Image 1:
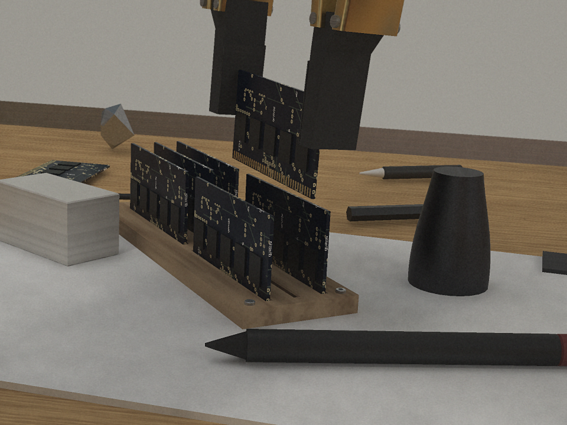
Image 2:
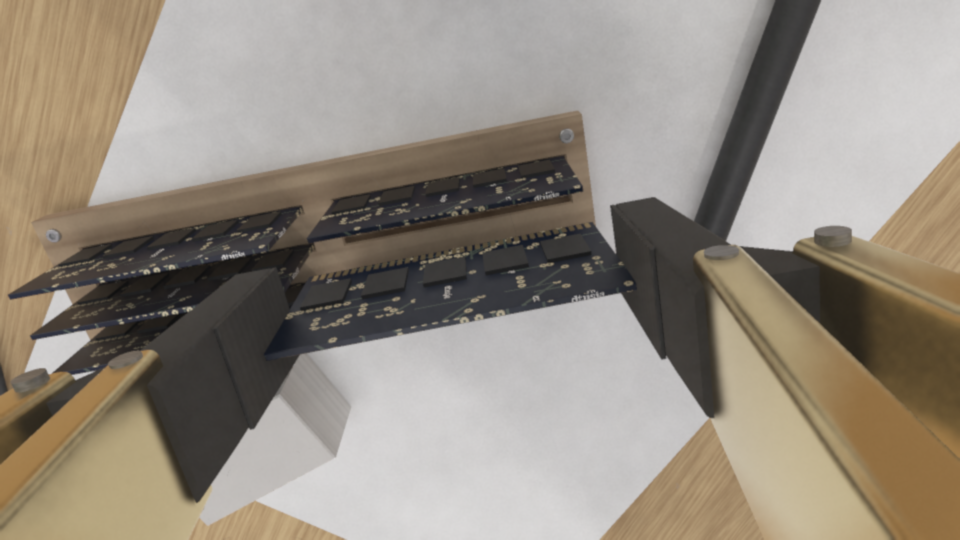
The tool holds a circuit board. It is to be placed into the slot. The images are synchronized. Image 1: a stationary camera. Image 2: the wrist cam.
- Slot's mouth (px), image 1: (255, 270)
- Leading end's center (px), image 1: (270, 177)
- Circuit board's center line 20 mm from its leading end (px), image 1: (274, 131)
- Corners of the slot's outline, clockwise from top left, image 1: (218, 248), (222, 247), (297, 295), (293, 296)
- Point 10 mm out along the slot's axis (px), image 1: (256, 248)
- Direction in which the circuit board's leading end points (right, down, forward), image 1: [-0.08, 0.96, 0.26]
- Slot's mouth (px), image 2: (456, 220)
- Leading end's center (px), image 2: (450, 252)
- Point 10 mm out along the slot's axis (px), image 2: (455, 230)
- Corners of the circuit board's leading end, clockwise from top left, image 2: (315, 275), (586, 222), (587, 228), (317, 281)
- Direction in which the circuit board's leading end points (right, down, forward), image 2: [-0.04, -0.36, 0.93]
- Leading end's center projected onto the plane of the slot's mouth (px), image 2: (454, 205)
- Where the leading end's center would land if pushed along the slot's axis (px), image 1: (266, 269)

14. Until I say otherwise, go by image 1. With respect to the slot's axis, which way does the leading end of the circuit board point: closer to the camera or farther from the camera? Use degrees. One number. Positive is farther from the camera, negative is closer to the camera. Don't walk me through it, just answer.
1.0

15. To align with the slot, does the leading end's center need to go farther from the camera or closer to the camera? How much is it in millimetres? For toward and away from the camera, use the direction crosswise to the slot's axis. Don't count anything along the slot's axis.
2.0 mm closer

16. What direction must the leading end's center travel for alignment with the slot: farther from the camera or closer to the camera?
Closer

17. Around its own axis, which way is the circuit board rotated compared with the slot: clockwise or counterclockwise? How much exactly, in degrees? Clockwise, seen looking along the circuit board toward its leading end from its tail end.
0.0°

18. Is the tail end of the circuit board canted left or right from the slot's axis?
Right

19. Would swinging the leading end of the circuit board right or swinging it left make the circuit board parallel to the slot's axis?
Right

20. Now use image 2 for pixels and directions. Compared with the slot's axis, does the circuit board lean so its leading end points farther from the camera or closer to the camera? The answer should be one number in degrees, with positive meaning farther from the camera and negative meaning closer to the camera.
1.6
